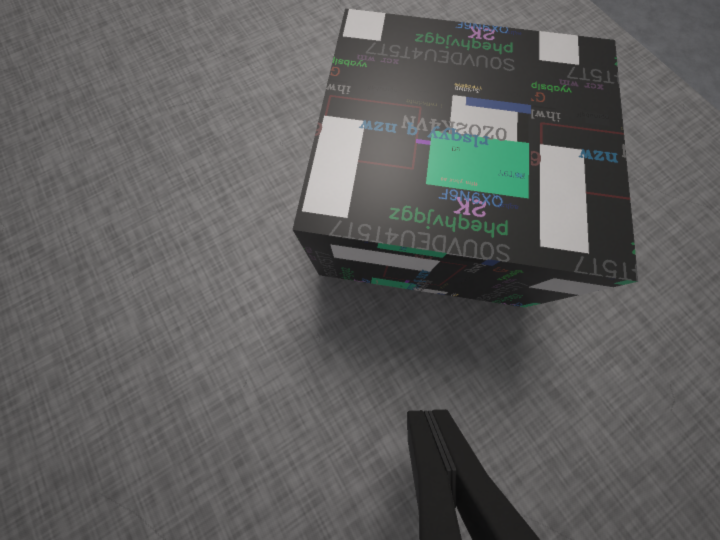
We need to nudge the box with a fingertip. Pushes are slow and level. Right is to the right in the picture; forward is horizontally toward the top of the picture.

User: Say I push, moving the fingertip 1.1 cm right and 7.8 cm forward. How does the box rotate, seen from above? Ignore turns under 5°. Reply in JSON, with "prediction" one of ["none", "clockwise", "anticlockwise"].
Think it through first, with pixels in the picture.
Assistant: The push goes from [427, 425] to [441, 238].
In the picture, it goes mostly up.
The center of mass is at [445, 174].
The push's line passes through the center of mass.
Pushing up, through the center of mass, slides it with almost no turn.
Answer: {"prediction": "none"}
